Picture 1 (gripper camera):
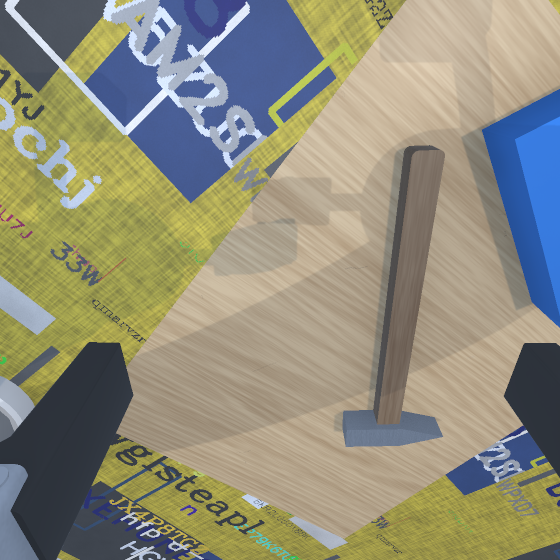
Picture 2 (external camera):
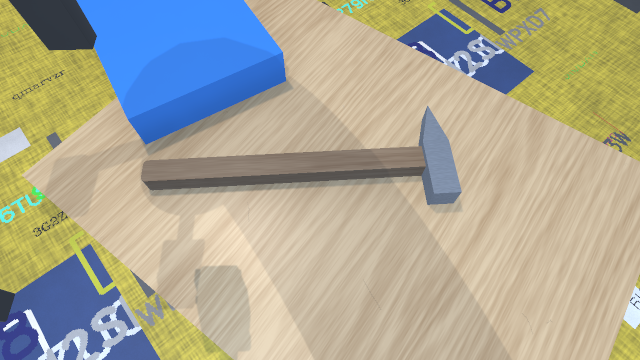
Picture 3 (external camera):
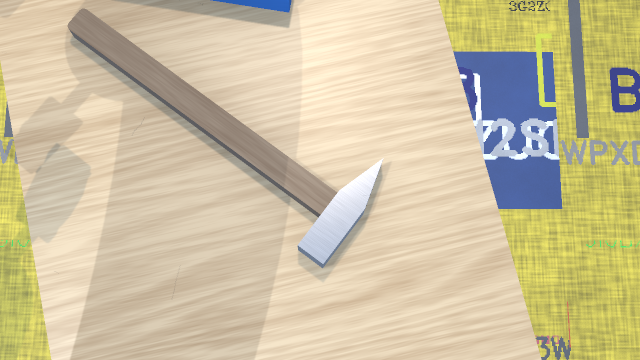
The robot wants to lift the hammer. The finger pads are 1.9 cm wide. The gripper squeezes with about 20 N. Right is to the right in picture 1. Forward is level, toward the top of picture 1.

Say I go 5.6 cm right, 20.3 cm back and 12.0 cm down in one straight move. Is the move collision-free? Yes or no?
Yes
